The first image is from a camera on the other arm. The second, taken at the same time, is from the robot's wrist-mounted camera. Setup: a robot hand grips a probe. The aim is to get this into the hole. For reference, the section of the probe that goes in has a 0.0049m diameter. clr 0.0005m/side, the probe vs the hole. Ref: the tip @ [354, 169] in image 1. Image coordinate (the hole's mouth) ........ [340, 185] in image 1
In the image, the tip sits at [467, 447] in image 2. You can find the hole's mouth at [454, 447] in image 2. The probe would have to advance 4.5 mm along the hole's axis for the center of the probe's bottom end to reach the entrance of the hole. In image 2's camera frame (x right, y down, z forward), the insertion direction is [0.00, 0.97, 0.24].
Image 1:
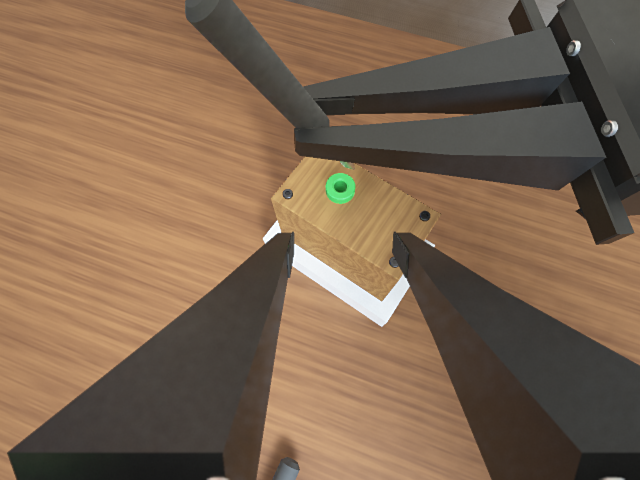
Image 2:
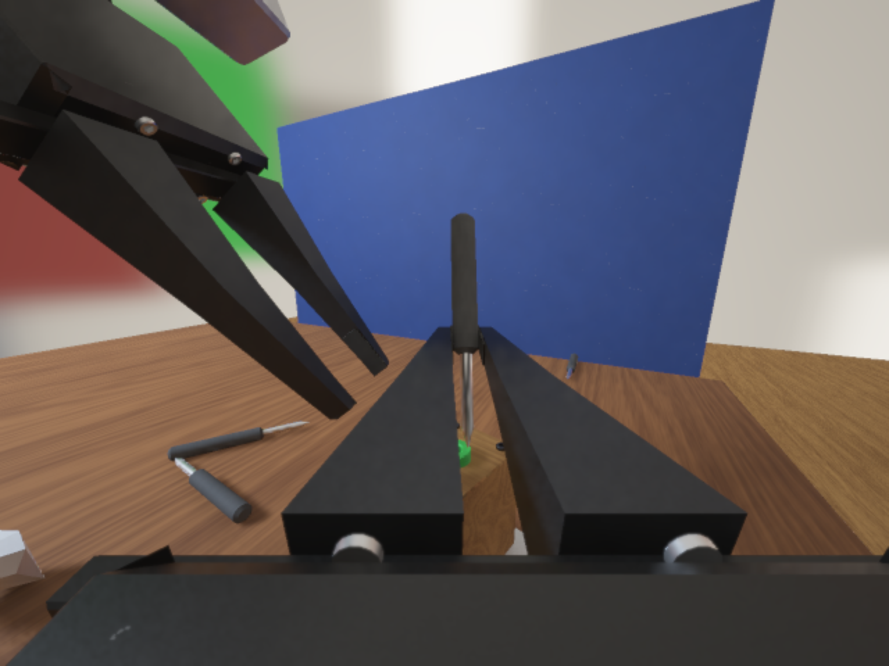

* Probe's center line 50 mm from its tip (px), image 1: [296, 105]
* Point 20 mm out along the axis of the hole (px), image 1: [342, 161]
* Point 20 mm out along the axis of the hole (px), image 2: [454, 400]
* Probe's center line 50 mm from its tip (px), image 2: [464, 315]
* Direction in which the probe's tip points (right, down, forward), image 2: [0.01, 0.98, -0.21]
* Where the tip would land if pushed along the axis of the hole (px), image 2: [467, 458]
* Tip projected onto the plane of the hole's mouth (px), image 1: [353, 174]
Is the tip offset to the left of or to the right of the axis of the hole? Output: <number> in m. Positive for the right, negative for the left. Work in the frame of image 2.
0.0051
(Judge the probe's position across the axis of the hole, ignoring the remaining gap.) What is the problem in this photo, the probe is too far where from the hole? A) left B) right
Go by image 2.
B
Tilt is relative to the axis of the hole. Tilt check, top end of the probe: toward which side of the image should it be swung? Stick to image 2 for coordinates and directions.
Right
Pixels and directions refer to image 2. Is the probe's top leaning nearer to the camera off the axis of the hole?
No
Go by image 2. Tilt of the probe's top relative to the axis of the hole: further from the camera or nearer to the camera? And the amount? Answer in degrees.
Further, 26 degrees
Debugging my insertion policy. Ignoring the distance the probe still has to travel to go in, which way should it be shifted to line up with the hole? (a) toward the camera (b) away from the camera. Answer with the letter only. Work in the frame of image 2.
b
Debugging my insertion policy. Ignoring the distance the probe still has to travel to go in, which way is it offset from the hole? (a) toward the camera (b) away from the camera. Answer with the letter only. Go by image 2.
a
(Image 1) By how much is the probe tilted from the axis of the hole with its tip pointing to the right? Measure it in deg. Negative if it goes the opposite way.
25
